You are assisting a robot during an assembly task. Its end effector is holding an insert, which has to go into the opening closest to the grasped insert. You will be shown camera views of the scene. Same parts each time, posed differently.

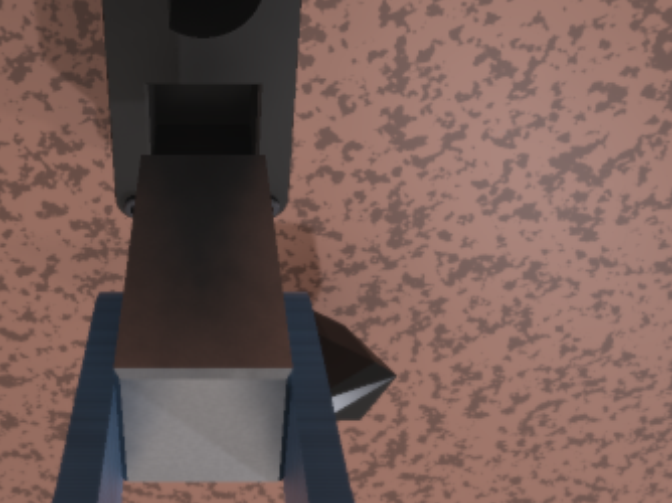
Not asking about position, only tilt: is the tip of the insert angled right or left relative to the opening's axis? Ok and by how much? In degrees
0°
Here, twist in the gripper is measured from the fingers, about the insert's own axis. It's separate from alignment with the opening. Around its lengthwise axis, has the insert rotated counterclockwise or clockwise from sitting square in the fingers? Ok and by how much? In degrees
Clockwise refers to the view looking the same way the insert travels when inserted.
0°
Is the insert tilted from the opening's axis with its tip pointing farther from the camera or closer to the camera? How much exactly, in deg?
0°
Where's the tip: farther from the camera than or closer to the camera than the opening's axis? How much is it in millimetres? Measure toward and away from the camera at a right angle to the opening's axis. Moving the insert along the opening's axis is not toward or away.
0.0 mm
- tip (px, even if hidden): (203, 201)

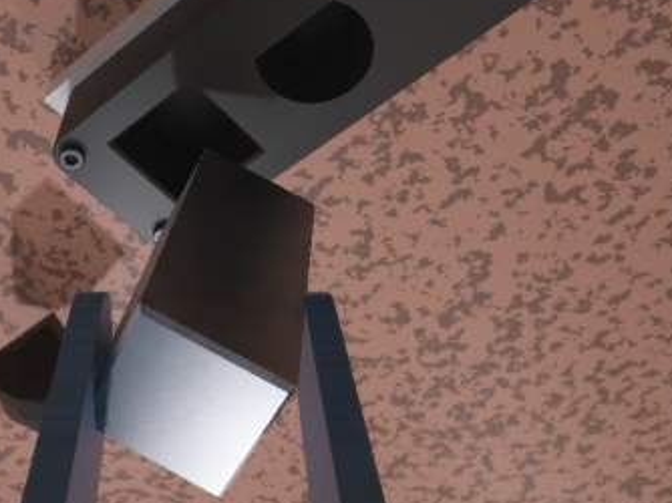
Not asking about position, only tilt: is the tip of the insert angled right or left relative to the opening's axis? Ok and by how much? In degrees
right, 11°
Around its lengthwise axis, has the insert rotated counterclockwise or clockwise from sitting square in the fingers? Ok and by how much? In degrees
clockwise, 25°
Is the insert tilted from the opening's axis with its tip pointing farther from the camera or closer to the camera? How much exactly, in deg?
farther, 10°
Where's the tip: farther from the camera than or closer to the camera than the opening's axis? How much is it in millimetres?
farther, 1.0 mm
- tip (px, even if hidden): (234, 219)

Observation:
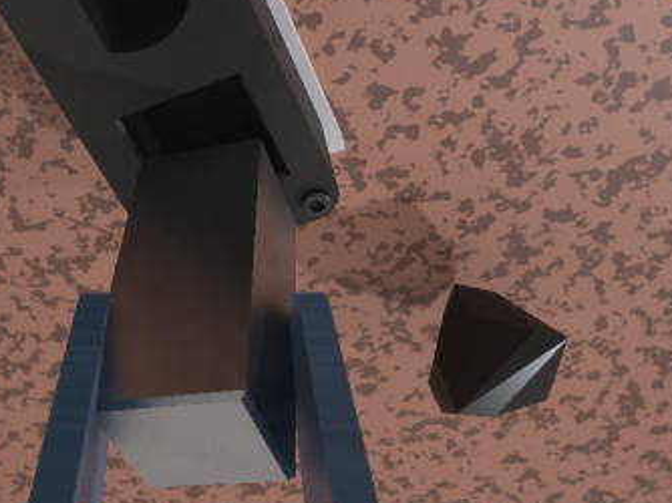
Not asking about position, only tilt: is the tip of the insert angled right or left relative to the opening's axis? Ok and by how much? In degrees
right, 6°
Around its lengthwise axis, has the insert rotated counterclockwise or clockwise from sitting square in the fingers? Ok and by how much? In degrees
counterclockwise, 20°
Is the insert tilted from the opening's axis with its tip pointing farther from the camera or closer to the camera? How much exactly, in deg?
closer, 8°
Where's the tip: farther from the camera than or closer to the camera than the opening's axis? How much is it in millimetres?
farther, 7.9 mm
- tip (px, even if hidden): (220, 188)

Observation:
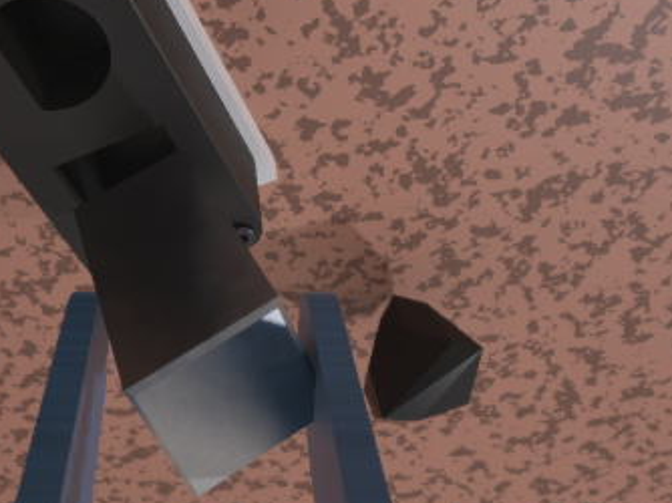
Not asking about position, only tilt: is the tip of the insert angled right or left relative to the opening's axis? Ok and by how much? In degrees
left, 16°
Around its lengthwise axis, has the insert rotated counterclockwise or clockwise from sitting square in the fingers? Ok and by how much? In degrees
counterclockwise, 24°
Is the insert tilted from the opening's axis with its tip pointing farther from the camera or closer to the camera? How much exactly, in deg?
farther, 12°
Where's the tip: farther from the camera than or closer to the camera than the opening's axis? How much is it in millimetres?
closer, 1.9 mm
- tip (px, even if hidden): (152, 221)

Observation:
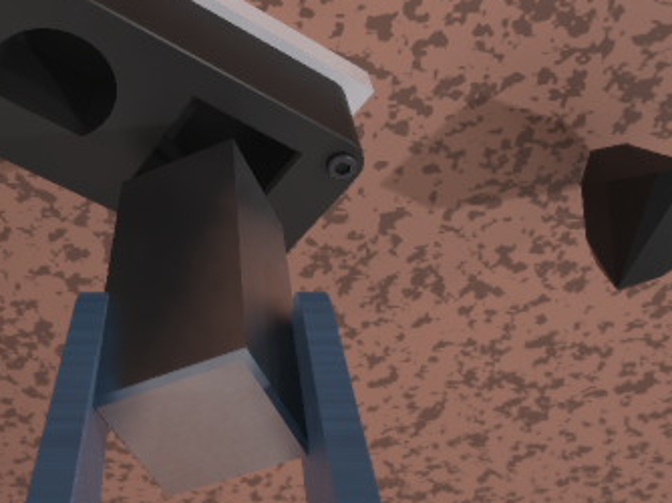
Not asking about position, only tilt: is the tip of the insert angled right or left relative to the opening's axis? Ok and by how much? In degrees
left, 1°
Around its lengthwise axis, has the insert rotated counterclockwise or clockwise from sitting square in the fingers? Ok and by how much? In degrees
counterclockwise, 26°
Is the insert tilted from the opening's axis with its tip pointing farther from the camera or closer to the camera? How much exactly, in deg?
farther, 1°
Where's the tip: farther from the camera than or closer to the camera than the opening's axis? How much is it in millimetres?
farther, 3.3 mm
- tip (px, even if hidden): (203, 201)

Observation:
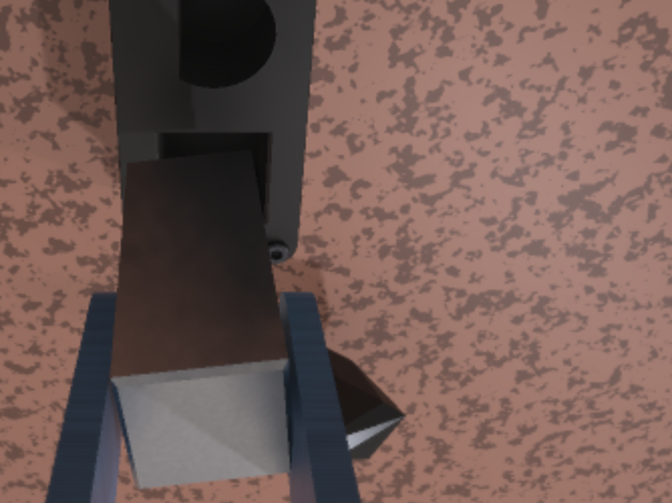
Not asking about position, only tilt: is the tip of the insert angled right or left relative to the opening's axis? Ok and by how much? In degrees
left, 3°
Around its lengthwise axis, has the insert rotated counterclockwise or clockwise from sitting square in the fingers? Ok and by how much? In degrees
counterclockwise, 6°
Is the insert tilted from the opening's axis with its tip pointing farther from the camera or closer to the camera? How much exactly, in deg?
0°
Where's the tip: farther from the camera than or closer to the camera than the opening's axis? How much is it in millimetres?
closer, 9.5 mm
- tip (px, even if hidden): (195, 201)

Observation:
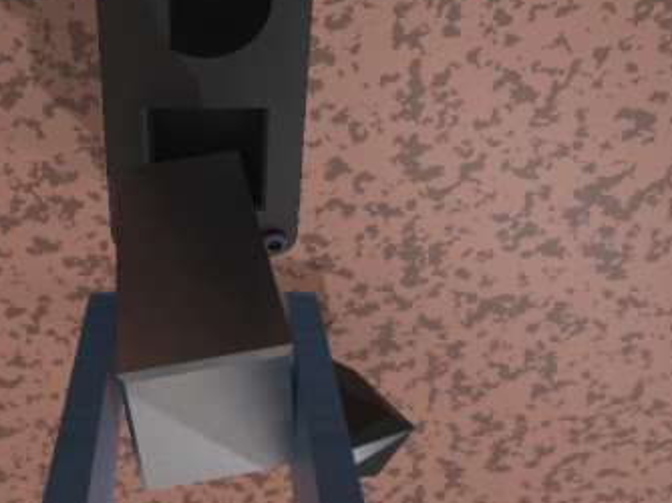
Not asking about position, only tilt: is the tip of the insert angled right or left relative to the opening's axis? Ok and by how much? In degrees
left, 7°
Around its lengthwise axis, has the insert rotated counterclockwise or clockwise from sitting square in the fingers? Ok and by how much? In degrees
counterclockwise, 6°
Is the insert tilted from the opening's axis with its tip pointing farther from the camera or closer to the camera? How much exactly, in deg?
0°
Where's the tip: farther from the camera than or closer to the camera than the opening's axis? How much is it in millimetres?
farther, 3.3 mm
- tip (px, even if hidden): (184, 206)

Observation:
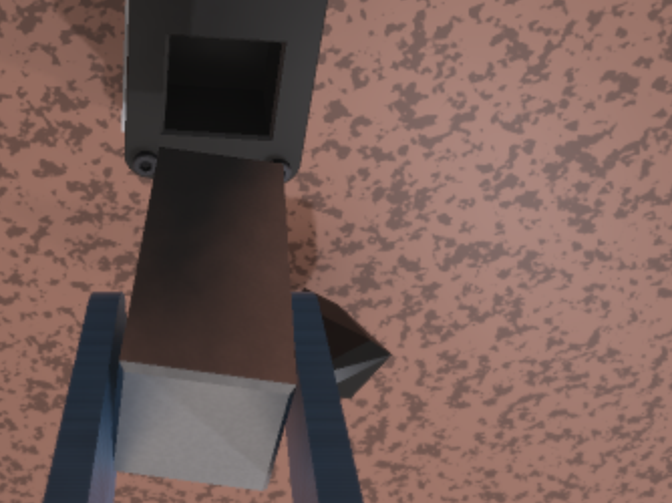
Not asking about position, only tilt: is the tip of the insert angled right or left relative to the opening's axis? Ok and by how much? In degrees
right, 3°
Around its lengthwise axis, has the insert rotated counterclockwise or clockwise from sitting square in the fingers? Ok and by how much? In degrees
clockwise, 7°
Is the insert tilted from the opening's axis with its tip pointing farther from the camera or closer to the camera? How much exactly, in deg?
closer, 1°
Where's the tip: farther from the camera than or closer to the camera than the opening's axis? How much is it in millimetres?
farther, 10.8 mm
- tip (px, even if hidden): (213, 199)
